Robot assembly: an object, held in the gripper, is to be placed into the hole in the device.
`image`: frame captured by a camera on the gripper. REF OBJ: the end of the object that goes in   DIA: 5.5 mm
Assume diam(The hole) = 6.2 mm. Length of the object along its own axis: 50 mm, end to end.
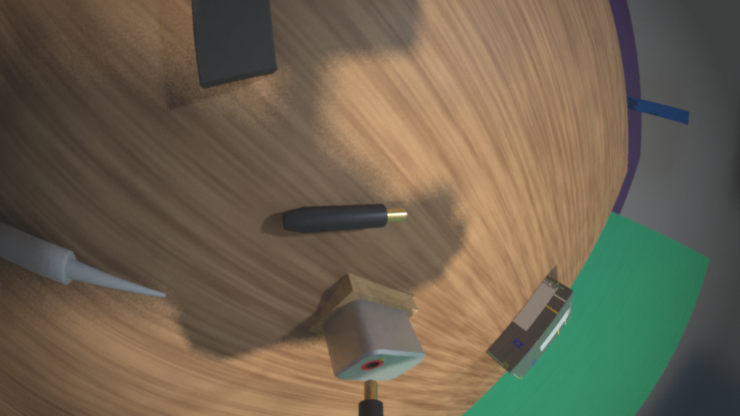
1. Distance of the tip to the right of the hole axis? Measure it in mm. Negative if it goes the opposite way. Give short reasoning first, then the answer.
Tip at x=370, y=381, hole at x=372, y=365
Gap along the axis ≈ 6.0 mm
Pushed straight in, it lands at x=366, y=369
Its miss has a component of 6.6 px to the left
Scale that way ≈ 2.41 px/mm
Offset = 6.6 / 2.41 = 2.7 mm
=> -2.7
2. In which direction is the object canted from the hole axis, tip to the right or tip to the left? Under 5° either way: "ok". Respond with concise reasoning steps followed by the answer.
Tip at x=370, y=381
10 mm back along its center line: x=370, y=402
If it were straight, that would be at x=377, y=403
The difference has a component of 6.3 px to the left
At about 2.57 px/mm, that's 6.3 / 2.57 = 2.5 mm
Its tail end leans asin(2.5 / 10) = 14° that way, so its tip points to the right
=> right
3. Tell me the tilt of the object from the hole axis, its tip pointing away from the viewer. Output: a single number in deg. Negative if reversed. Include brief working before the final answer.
Tip at x=370, y=381
10 mm back along its center line: x=370, y=402
If it were straight, that would be at x=377, y=403
The difference has a component of 1.4 px toward the viewer
At about 0.53 px/mm, that's 1.4 / 0.53 = 2.6 mm
Its tail end leans asin(2.6 / 10) = 15° that way, so its tip points away from the viewer
=> +15
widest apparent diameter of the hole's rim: 15 px
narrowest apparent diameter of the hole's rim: 5 px
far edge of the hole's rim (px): x=372, y=367
